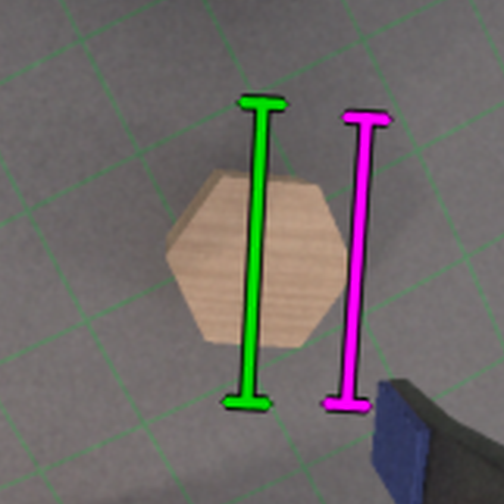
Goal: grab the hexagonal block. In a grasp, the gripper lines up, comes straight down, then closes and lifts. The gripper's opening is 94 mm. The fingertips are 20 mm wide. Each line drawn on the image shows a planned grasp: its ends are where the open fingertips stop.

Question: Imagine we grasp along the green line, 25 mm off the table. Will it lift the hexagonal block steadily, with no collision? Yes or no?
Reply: Yes
